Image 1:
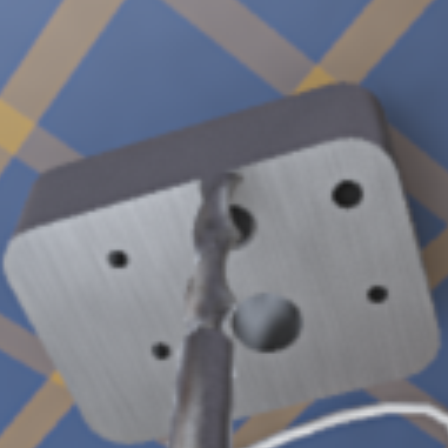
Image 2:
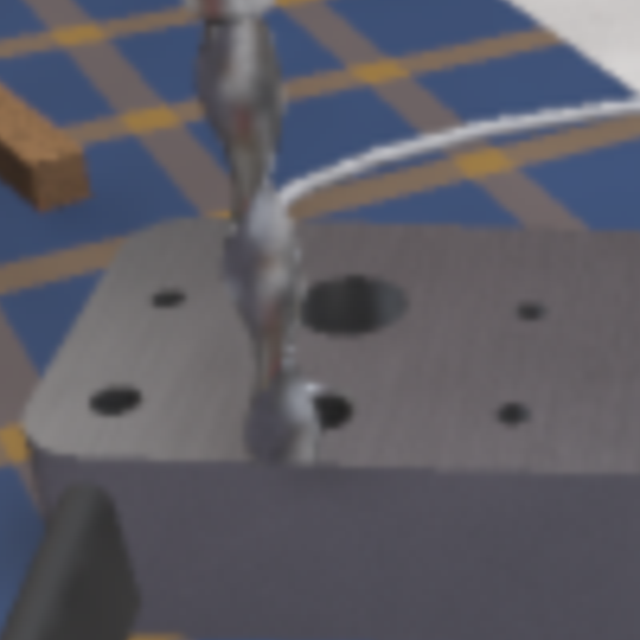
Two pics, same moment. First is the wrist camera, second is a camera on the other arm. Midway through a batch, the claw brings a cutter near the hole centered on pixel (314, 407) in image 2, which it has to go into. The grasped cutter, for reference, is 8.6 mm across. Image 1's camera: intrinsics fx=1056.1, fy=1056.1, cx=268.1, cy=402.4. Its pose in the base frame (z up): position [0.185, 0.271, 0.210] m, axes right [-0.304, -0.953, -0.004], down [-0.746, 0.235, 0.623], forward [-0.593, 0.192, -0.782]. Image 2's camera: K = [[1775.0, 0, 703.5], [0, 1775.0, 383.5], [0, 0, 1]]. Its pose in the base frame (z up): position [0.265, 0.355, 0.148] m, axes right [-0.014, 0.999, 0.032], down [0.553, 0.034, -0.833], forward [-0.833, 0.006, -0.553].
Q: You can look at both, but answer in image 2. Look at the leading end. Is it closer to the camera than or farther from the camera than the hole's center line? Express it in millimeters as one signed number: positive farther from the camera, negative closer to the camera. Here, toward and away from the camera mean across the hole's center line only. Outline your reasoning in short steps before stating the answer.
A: Image 2: leading end at (283, 454), hole at (314, 407)
Image 1: leading end at (221, 182), hole at (230, 227)
Let g be the gap along the axis, d the offset away from image 2's camera, and s the offset to the right in image 2
s ≈ -4.1 mm
In image 2 it looks -4.9 mm out along the axis: 0.83 g + 0.56 d + 0.01 s = -4.9
In image 1 it looks -2.2 mm across the axis (right is positive): 0.61 d - 0.79 s = -2.2
Solving: g = 0.2 mm, d = -8.9 mm
So: -8.9
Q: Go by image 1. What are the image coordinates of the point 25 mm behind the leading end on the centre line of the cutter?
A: (215, 250)
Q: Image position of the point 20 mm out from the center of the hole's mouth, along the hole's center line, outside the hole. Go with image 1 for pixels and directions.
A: (226, 282)
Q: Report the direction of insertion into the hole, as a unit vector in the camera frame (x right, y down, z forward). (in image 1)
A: [0.00, -0.62, 0.78]
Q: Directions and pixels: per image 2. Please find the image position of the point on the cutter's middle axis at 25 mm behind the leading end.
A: (260, 263)
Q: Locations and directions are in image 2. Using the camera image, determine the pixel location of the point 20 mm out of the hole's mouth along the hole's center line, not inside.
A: (298, 261)
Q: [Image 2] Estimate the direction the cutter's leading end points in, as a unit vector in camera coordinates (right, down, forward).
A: [-0.03, 0.84, 0.55]
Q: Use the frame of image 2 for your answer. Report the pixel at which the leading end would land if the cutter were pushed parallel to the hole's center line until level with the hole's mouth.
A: (283, 455)
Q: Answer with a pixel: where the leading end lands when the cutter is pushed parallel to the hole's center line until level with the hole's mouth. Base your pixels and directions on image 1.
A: (221, 181)
